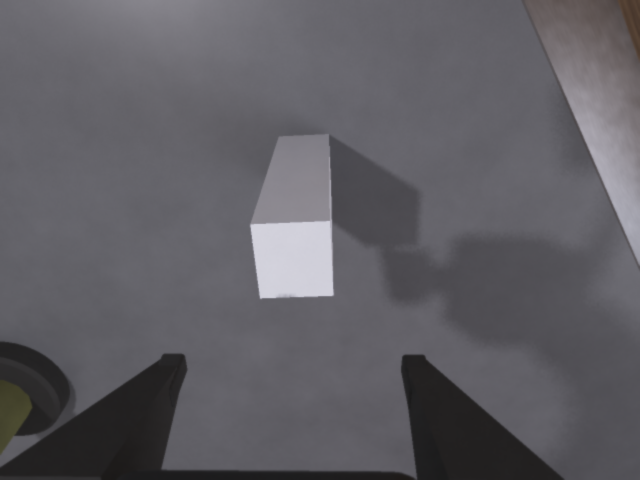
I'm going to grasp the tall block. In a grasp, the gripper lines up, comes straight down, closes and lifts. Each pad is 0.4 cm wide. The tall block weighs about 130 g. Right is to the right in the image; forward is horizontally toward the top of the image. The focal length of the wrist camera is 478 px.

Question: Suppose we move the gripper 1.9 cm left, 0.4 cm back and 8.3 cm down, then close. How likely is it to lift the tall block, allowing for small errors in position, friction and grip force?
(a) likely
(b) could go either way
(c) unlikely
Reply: b

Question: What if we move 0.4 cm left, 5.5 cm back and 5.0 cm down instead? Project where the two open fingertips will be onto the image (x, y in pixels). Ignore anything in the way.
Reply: (223, 377) and (367, 378)

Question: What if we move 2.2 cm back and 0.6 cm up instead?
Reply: (190, 429) and (398, 430)
